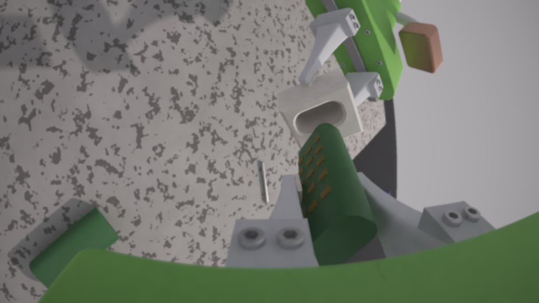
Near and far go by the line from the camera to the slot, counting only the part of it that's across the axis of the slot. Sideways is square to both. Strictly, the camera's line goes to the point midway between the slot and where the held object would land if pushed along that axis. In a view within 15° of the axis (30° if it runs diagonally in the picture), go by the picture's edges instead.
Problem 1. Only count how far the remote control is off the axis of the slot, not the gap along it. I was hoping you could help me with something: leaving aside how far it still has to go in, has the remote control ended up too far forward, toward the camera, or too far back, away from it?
back
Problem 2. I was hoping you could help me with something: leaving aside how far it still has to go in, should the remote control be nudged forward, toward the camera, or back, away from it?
forward
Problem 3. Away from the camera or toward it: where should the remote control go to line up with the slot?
Toward it
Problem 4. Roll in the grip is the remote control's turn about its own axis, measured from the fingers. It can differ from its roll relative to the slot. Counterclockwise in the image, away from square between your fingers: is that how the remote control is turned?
No
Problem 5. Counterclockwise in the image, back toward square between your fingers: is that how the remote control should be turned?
Yes
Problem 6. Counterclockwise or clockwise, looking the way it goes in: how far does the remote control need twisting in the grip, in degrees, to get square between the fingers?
counterclockwise, 31 degrees
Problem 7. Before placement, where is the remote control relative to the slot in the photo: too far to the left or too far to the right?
It's too far to the left.
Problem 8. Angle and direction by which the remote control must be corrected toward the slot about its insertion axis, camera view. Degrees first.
34° clockwise
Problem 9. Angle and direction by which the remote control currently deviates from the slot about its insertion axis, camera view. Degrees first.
34° counterclockwise
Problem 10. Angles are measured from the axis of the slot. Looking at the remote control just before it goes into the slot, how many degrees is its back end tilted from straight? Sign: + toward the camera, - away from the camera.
+13°
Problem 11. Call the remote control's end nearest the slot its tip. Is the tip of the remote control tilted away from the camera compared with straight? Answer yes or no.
yes
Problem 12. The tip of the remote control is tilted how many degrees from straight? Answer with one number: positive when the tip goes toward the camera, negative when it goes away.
-13°
